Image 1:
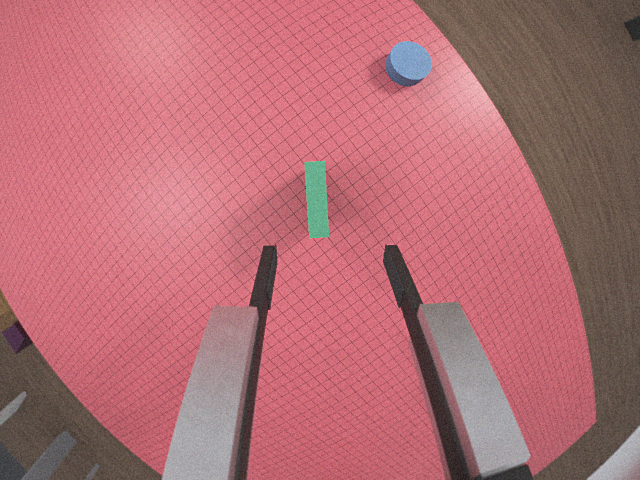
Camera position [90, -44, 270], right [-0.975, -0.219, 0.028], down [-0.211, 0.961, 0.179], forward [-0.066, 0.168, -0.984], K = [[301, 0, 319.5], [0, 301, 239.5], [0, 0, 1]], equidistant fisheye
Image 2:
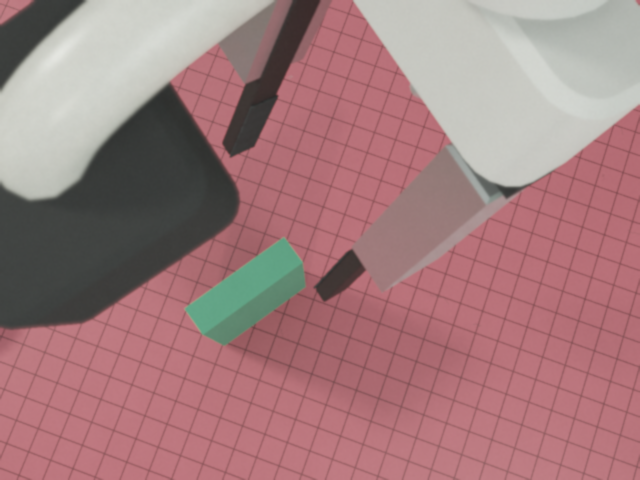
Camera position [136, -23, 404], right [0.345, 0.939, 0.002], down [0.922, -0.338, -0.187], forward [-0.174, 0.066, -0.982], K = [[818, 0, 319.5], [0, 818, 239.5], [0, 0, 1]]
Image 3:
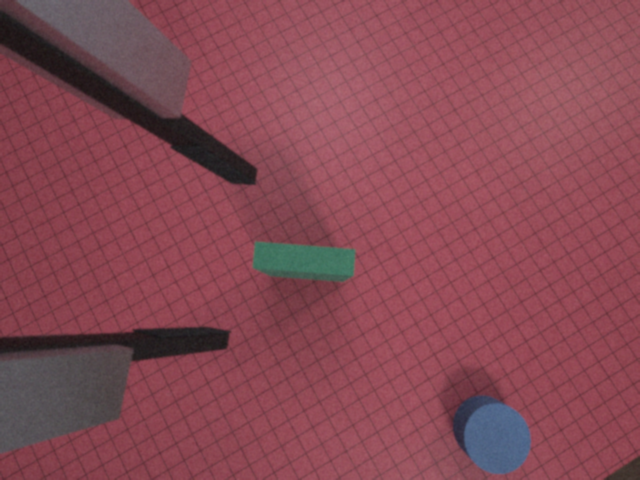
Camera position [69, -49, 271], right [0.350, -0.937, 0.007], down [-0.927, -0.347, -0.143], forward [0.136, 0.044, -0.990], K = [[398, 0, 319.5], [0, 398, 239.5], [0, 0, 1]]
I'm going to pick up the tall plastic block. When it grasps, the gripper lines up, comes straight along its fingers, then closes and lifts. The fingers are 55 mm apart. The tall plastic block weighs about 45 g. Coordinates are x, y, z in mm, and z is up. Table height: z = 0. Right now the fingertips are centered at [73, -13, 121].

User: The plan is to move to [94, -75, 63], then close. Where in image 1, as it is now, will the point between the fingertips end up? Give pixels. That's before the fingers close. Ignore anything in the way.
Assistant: [315, 141]

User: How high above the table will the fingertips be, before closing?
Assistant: 63 mm

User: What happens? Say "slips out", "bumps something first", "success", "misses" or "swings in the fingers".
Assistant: misses

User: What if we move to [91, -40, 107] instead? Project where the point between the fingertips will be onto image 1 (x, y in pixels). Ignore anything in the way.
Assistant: [308, 193]

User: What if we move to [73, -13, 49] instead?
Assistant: [324, 231]
